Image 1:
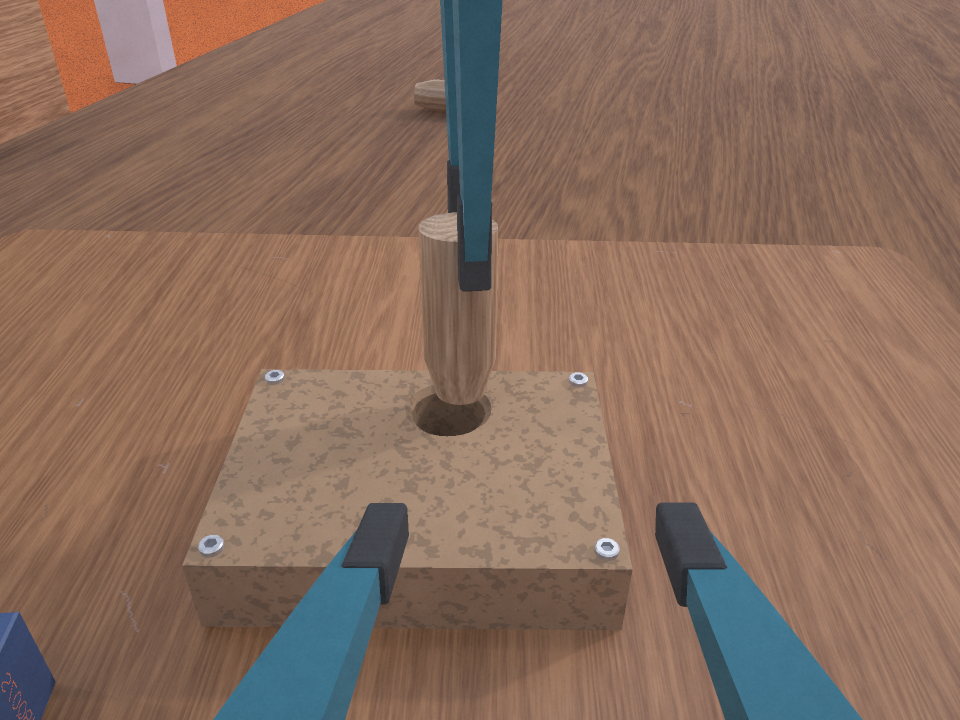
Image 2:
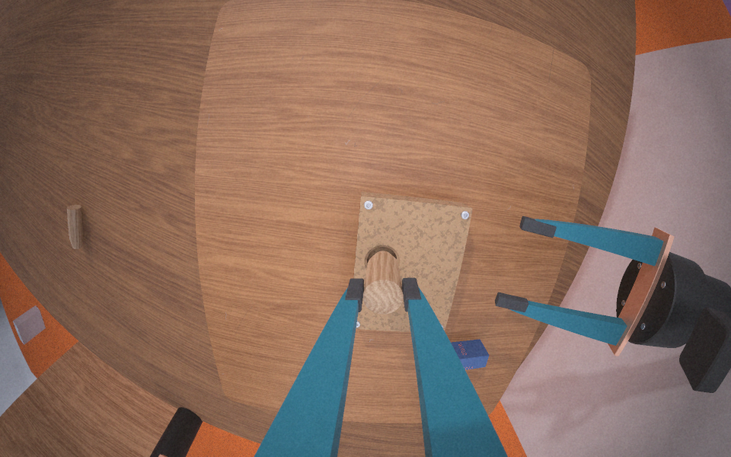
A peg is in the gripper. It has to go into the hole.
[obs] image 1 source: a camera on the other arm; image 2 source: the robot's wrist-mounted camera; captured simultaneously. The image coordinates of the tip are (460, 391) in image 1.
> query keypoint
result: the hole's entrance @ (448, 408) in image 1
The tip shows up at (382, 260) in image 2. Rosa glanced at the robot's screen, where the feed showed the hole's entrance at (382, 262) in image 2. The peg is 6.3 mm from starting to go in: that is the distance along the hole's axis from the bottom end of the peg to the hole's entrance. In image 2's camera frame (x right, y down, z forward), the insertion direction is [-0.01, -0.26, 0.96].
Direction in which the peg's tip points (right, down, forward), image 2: [0.06, -0.26, 0.96]

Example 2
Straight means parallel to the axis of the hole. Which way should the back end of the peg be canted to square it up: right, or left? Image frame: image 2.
It should be canted right.

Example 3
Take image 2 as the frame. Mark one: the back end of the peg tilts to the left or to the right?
left
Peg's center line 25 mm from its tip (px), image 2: (383, 275)
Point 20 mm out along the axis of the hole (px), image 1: (447, 353)
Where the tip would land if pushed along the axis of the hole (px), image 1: (460, 407)

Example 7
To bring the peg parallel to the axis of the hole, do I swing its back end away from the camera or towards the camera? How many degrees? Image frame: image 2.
1 degree away
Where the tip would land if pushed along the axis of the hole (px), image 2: (382, 257)

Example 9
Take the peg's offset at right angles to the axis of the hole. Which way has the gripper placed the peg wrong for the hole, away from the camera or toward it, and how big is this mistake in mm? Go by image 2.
Toward the camera, 3.6 mm.

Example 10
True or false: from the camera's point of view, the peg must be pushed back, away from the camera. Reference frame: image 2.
True
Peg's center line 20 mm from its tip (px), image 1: (459, 332)
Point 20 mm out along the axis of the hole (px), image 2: (384, 273)
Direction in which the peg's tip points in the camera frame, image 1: [0.00, 0.86, 0.51]
